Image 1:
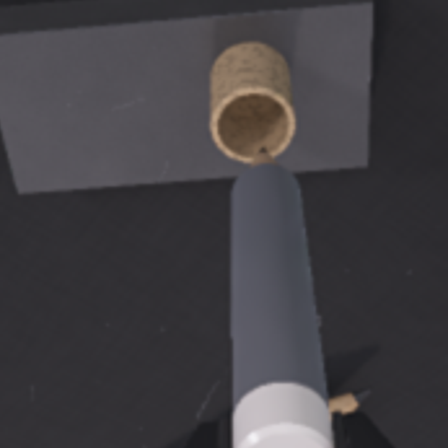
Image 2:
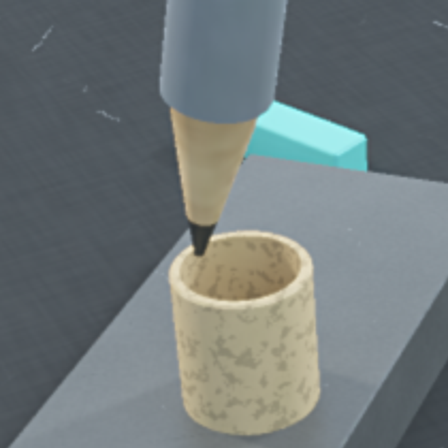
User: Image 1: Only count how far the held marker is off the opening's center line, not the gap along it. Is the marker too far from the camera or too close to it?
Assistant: Too far from the camera, by 6 mm.
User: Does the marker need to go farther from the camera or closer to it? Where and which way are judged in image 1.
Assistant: Closer to the camera, by 6 mm.
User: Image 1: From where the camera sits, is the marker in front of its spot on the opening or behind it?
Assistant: behind
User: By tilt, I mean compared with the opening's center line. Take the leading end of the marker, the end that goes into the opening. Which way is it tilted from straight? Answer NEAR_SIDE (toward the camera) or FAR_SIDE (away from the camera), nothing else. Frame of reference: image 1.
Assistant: FAR_SIDE
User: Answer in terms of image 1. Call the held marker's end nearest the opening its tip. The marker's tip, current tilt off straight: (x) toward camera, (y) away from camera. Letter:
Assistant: y
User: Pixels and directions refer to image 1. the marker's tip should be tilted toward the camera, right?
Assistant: yes
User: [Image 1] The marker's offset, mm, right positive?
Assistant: 2 mm
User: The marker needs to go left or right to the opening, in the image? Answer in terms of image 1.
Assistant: Left
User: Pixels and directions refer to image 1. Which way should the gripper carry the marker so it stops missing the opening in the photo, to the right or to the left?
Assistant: It should carry it to the left.
